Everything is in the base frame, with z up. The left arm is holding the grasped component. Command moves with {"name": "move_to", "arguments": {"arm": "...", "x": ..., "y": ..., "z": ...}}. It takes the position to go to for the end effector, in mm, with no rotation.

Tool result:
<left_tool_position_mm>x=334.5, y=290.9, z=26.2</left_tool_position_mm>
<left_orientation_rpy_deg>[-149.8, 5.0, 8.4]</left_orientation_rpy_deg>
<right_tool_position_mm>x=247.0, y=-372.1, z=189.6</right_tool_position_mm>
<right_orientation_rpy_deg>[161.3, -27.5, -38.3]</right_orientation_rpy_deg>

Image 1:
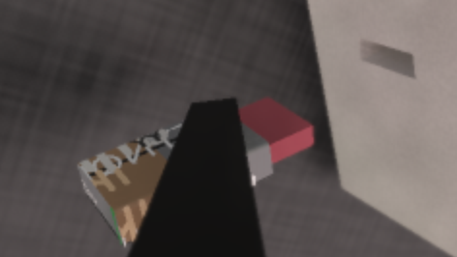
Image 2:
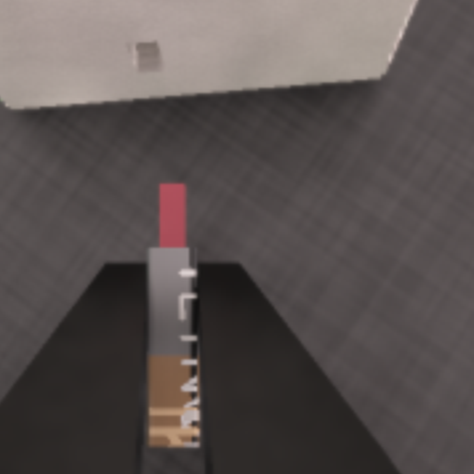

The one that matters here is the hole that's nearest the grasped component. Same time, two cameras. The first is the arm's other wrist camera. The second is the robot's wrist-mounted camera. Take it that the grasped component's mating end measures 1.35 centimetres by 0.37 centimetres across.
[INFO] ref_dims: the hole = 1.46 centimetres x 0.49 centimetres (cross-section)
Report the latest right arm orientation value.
[161.3, -27.5, -38.3]
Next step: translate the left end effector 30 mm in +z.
{"name": "move_to", "arguments": {"arm": "left", "x": 334.5, "y": 290.9, "z": 56.2}}
